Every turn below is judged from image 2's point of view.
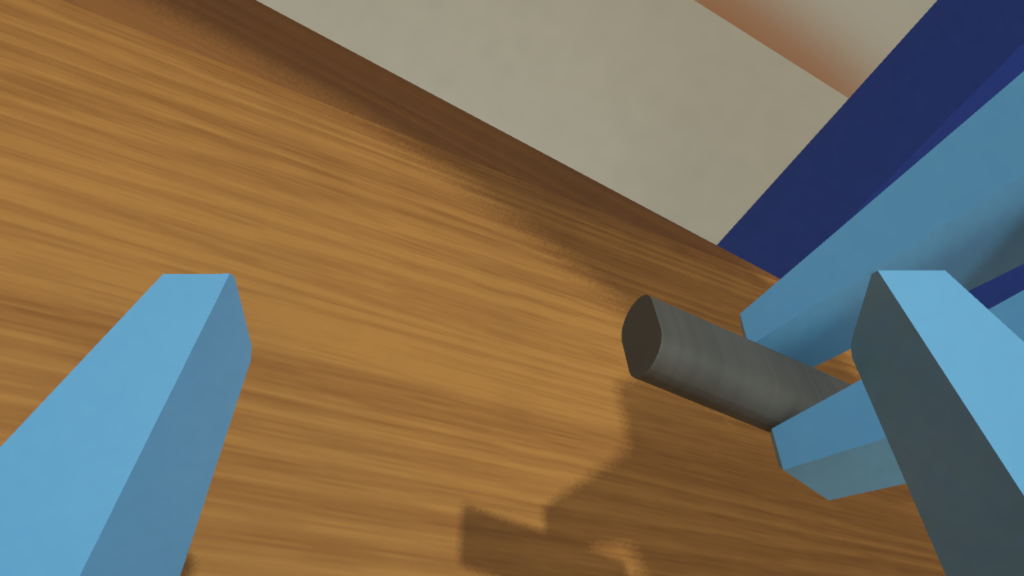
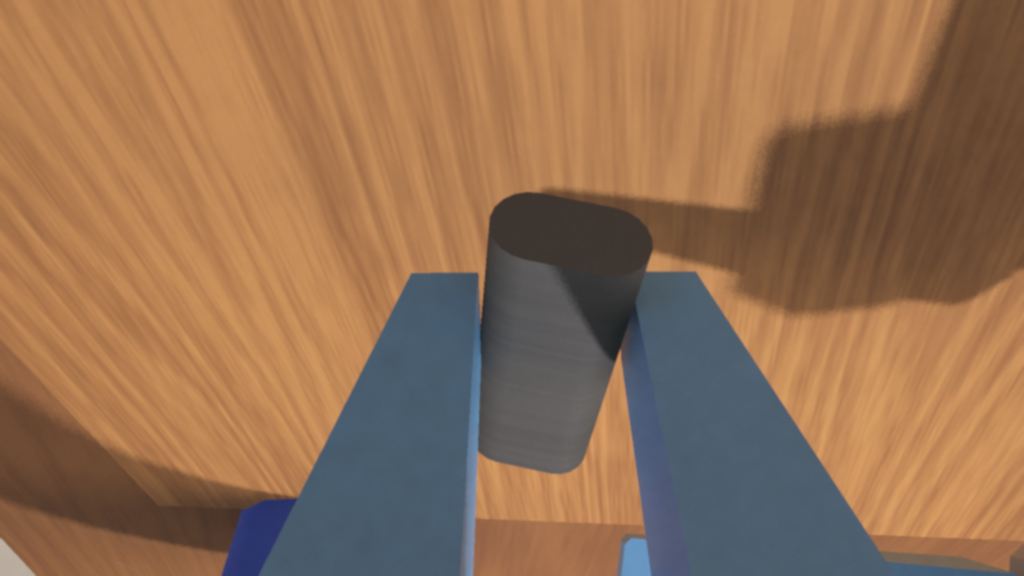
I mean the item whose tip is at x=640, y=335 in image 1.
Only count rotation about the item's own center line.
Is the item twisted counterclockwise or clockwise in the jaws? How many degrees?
Clockwise, 11°

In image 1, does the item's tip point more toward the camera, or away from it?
Toward

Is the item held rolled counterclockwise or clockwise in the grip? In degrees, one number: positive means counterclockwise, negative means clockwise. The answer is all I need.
-11
